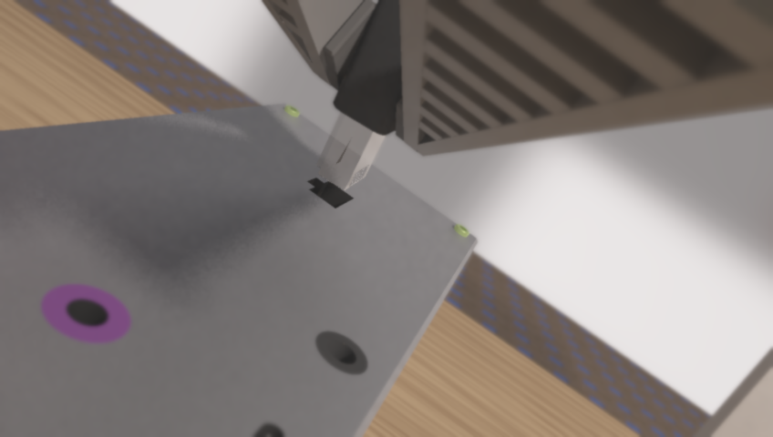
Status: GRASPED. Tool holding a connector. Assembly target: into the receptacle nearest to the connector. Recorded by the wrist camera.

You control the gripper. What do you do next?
Swing the connector's tail end 5 deg right and 5 deg to the far side, pivoting on its tip. Move the connector 4 mm to the far side. Then guide it straight in.

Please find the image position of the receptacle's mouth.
(332, 194)

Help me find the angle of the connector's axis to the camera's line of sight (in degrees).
67 deg

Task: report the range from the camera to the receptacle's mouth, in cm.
14.2 cm

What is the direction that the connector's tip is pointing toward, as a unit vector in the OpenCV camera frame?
[-0.43, 0.80, 0.42]

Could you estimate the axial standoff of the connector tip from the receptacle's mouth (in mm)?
6 mm

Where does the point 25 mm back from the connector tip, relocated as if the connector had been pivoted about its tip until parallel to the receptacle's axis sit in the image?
(403, 75)

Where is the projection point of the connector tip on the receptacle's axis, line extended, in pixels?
(345, 172)

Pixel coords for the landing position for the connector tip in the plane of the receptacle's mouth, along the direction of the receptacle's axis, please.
(328, 198)
